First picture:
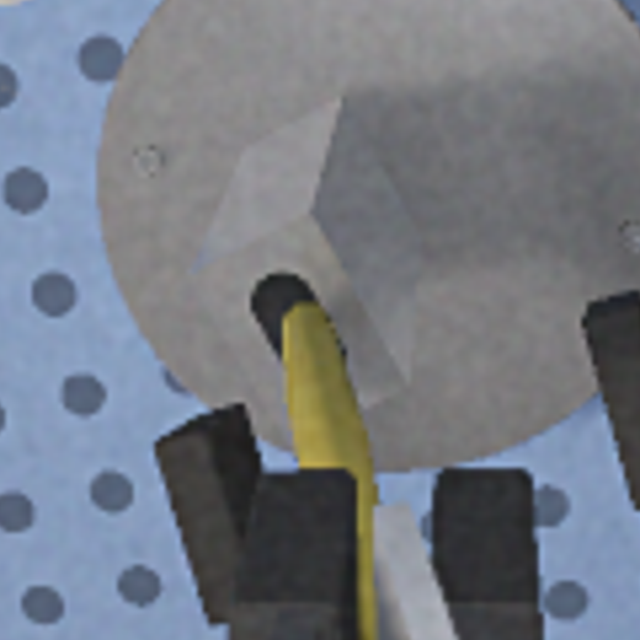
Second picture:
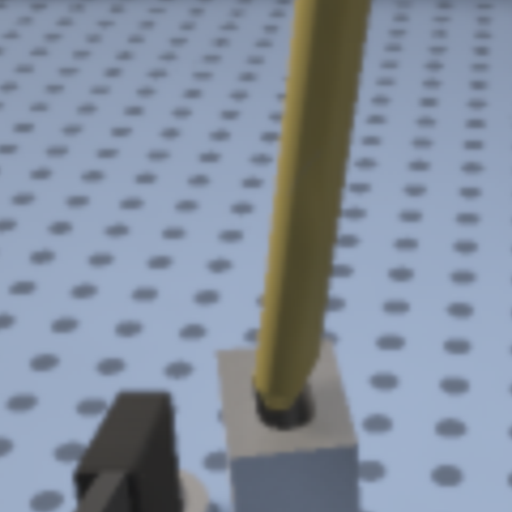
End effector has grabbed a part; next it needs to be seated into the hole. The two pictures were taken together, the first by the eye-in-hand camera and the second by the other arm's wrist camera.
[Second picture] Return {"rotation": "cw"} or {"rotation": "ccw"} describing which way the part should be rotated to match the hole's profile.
{"rotation": "ccw"}
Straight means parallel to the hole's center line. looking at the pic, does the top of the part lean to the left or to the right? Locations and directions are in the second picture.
right
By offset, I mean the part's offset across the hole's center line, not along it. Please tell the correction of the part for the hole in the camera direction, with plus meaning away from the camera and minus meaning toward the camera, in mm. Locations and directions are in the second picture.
+2.2 mm
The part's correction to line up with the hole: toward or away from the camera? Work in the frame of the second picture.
Away
